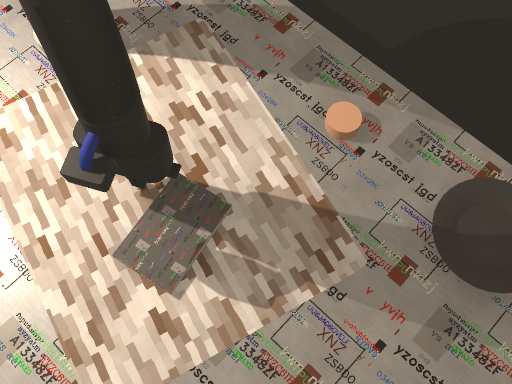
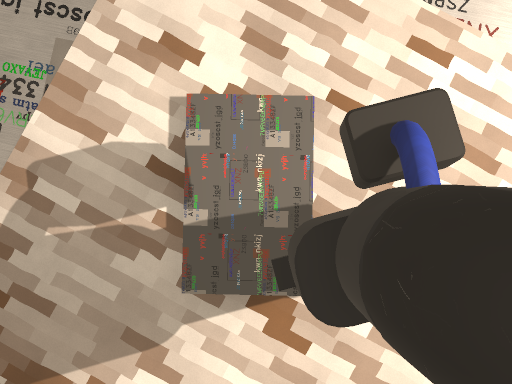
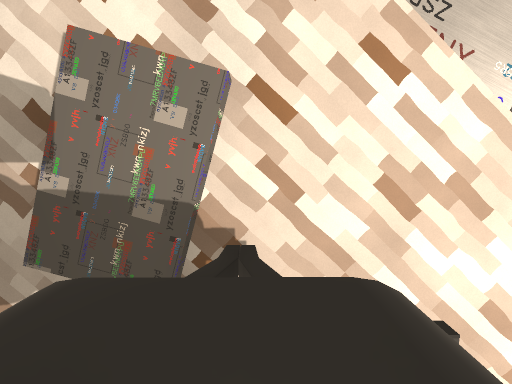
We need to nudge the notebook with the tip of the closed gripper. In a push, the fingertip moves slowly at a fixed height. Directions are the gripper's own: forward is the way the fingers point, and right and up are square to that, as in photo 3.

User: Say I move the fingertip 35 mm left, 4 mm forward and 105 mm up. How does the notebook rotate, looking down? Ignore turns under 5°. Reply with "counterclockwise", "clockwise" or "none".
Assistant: counterclockwise
